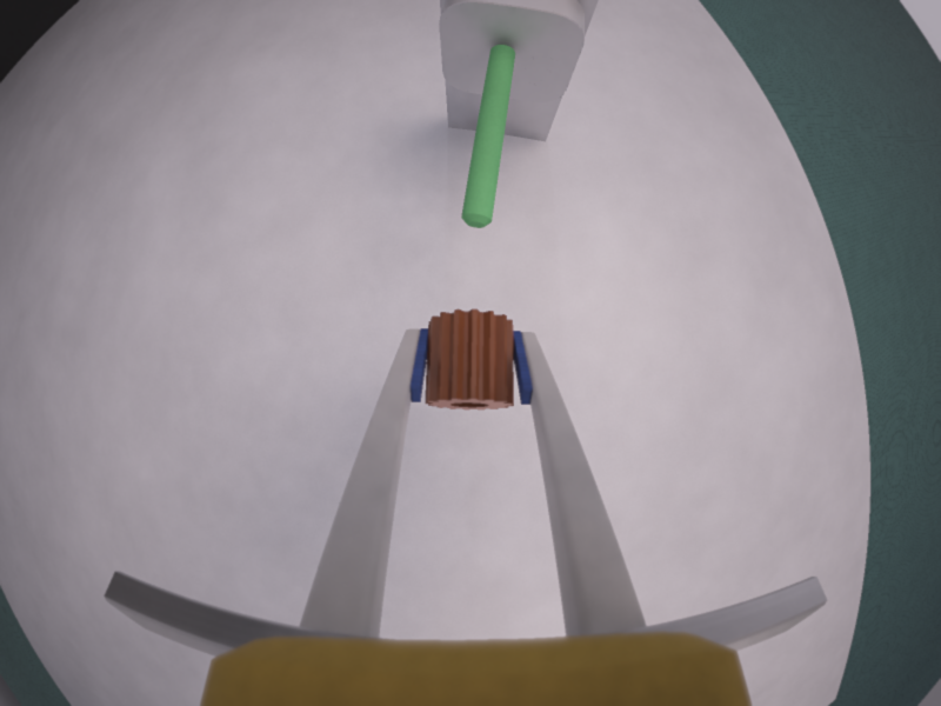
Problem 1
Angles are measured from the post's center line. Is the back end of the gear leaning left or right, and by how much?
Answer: Right, 7°

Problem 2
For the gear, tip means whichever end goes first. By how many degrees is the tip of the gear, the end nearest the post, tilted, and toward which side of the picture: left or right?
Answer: 7° to the left

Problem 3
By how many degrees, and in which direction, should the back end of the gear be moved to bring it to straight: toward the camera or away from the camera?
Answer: 14°, away from the camera

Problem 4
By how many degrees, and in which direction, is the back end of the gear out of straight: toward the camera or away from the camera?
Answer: 14°, toward the camera

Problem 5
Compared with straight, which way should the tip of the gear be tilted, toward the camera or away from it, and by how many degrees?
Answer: Toward the camera, 14°

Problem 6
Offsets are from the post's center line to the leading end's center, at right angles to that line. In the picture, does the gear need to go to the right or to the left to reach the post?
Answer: It needs to go to the left.

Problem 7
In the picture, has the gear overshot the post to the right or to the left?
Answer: It has overshot to the right.
